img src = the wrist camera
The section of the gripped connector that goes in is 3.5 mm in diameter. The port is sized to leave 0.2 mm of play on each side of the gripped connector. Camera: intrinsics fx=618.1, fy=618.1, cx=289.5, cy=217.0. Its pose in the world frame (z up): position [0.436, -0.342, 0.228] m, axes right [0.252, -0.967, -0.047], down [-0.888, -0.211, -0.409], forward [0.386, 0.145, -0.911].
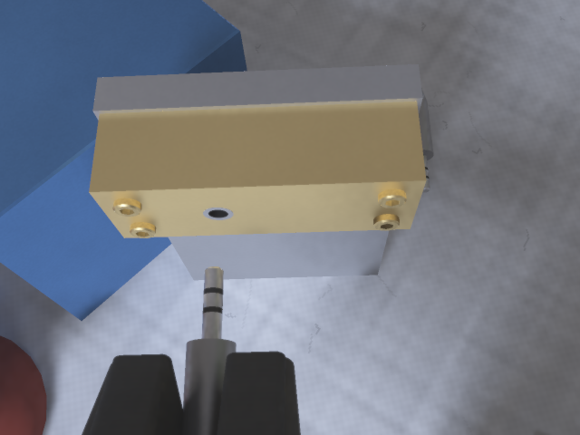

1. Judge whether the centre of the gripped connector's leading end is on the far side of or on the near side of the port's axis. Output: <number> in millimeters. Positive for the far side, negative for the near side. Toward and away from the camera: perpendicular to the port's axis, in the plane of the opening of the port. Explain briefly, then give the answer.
Tip at x=214, y=268, port at x=218, y=213
Gap along the axis ≈ 11.9 mm
Pushed straight in, it lands at x=216, y=210
Its miss has a component of 3.6 px to the near side
Scale that way ≈ 2.16 px/mm
Offset = 3.6 / 2.16 = 1.7 mm
Final answer: -1.7
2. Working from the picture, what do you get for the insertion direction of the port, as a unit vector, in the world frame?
[0.96, 0.27, 0.00]
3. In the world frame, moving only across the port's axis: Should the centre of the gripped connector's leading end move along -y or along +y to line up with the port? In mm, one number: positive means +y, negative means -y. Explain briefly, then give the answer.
Move right ≈ 0.4 mm, along [0.26, -0.95, -0.17]
Move to the far side ≈ 1.7 mm, along [-0.04, 0.16, -0.99]
y: 0.4 × -0.95 + 1.7 × 0.16 = -0.1 mm
Final answer: -0.1
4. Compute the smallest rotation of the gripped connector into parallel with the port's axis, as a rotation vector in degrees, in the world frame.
[0, 0, 0]
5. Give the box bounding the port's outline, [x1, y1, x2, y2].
[208, 209, 228, 217]
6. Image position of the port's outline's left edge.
x=208, y=213
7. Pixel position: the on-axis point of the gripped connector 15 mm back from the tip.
x=211, y=349
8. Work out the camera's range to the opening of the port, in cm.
12.1 cm
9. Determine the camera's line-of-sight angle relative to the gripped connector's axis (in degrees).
71
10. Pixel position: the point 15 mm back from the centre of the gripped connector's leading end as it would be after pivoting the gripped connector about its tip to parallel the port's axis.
x=211, y=349
